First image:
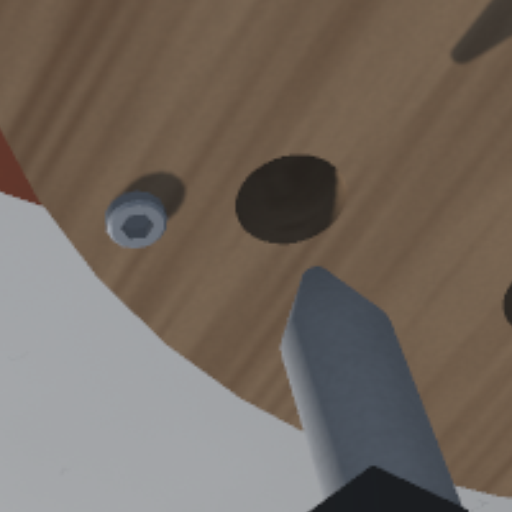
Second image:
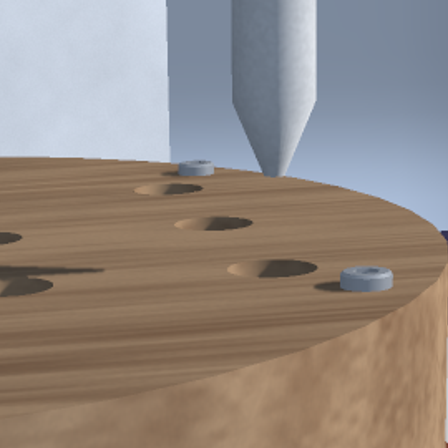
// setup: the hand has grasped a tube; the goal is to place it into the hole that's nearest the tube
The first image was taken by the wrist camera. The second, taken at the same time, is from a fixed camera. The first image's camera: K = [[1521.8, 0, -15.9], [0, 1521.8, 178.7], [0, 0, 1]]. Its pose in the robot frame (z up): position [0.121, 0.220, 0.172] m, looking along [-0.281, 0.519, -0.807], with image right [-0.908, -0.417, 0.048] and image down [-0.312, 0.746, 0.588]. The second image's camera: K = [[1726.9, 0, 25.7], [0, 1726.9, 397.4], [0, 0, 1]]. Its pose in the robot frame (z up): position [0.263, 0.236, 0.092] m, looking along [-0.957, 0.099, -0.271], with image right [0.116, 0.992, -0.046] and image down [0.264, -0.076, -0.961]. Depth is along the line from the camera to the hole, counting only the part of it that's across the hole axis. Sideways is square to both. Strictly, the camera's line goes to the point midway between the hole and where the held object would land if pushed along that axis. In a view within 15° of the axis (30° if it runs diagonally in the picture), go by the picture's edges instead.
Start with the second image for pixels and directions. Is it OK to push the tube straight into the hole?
Yes. It's lined up and straight, so slide it straight in.
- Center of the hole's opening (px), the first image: [290, 200]
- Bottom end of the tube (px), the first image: [315, 276]
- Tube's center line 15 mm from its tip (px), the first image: [350, 382]
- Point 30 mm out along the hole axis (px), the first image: [362, 402]
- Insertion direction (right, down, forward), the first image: [-0.05, -0.59, 0.81]
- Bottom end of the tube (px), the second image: [274, 175]
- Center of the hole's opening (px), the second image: [272, 268]
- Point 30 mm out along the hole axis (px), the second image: [270, 33]
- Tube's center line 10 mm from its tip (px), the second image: [273, 96]
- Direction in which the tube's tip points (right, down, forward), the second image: [0.04, 0.96, 0.28]
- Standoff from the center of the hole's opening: 1.21 cm
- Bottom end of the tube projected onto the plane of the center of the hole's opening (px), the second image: [275, 268]
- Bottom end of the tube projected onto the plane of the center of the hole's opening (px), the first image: [289, 203]

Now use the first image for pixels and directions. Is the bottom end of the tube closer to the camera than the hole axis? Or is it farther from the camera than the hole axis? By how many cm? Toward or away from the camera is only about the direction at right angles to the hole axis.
0.03 cm farther

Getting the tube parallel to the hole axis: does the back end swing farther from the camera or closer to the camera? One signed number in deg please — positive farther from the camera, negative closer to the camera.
0
